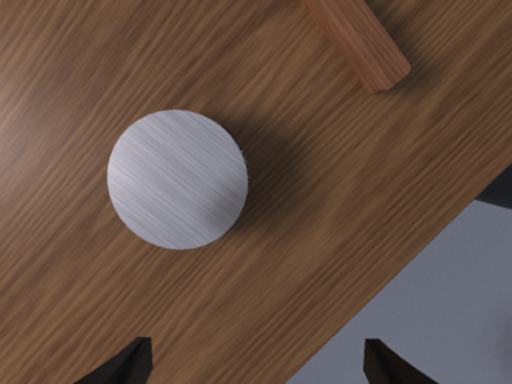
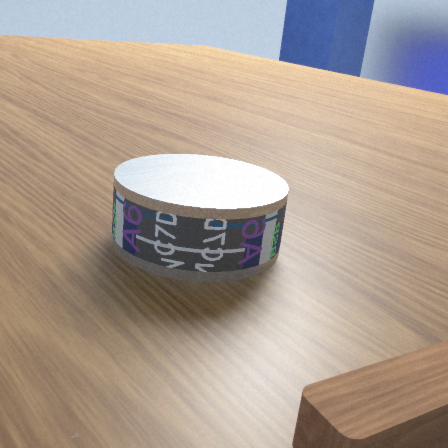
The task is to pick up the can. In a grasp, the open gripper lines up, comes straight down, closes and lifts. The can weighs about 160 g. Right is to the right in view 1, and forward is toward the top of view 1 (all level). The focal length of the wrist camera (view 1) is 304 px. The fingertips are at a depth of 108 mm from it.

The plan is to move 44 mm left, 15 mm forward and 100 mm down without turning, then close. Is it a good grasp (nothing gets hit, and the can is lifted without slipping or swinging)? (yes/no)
no

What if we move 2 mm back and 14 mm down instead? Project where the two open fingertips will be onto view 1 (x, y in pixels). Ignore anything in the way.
(164, 333) and (351, 335)

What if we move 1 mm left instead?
(150, 352) and (361, 353)

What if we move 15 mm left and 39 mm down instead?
(150, 296) and (305, 298)

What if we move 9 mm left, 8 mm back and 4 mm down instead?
(134, 363) and (334, 365)

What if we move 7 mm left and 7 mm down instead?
(140, 339) and (338, 340)

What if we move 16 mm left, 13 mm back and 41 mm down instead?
(151, 320) and (302, 321)

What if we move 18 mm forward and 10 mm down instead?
(159, 292) and (357, 294)
